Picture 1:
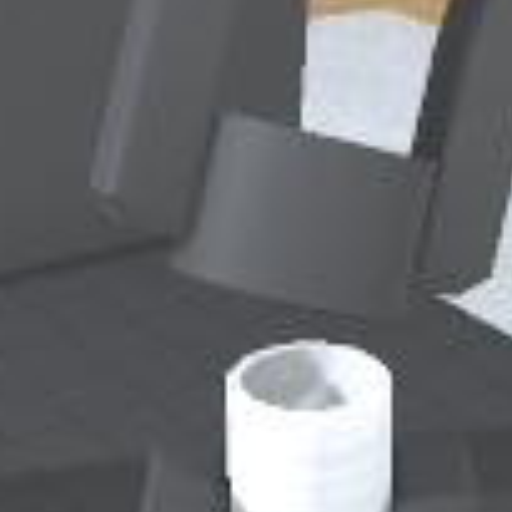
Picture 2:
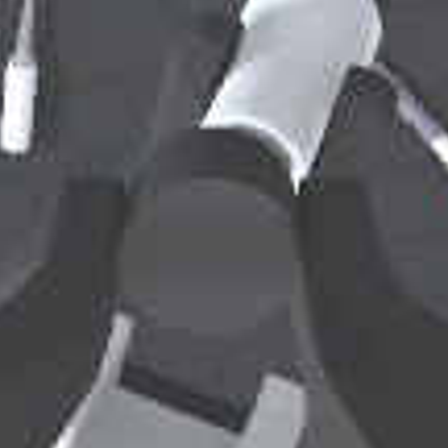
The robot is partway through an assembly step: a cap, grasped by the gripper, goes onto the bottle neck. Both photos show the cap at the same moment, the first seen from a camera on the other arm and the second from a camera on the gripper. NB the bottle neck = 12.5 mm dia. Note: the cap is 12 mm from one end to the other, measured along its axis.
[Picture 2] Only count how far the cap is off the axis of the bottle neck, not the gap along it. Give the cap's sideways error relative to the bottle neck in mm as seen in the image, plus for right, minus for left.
-1.7 mm

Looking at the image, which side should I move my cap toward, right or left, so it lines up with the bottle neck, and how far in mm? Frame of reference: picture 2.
Right, 1.7 mm

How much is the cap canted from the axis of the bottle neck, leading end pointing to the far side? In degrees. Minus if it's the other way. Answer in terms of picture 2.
20

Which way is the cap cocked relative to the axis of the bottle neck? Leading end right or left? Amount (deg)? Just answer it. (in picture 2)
Left, 12°

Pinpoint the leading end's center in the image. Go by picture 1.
(284, 294)

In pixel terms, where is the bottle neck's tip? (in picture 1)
(308, 378)

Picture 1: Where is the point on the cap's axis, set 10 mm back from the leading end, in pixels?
(315, 159)

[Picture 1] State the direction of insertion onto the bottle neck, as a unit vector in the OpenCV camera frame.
[0.02, 0.94, 0.35]

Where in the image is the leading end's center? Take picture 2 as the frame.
(211, 201)

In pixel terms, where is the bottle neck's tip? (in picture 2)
(247, 163)

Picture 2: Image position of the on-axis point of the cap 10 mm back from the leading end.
(211, 250)

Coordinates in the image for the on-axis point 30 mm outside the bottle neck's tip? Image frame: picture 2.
(148, 372)

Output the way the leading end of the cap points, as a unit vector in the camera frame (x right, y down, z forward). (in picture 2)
[-0.01, -0.32, 0.95]

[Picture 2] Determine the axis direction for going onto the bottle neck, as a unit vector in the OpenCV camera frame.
[0.31, -0.53, 0.79]

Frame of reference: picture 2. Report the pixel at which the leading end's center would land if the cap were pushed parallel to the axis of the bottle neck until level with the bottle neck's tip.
(232, 158)

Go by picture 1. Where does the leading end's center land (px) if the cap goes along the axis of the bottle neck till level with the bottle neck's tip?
(286, 379)
